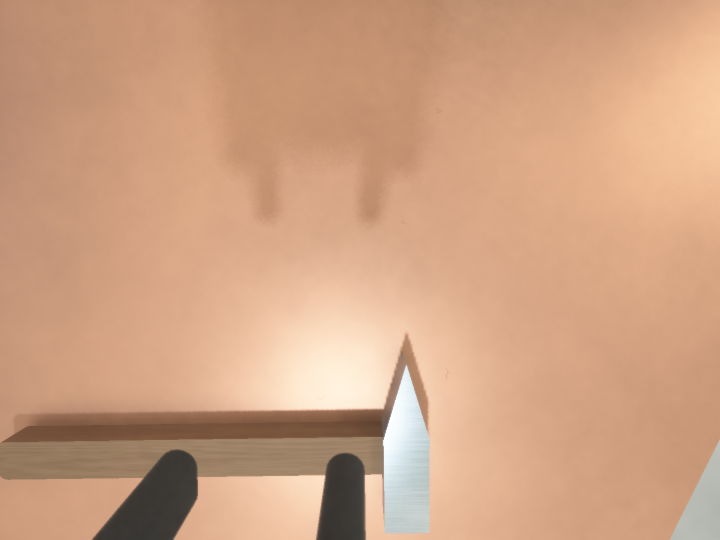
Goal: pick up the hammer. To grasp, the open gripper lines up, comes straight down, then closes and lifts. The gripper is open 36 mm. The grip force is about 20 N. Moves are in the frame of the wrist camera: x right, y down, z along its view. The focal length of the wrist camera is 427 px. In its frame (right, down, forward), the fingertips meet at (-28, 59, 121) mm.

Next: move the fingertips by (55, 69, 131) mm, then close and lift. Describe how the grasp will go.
It's held firmly, and lifts cleanly.

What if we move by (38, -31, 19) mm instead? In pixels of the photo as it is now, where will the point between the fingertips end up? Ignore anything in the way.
(390, 358)

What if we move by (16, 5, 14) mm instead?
(323, 473)
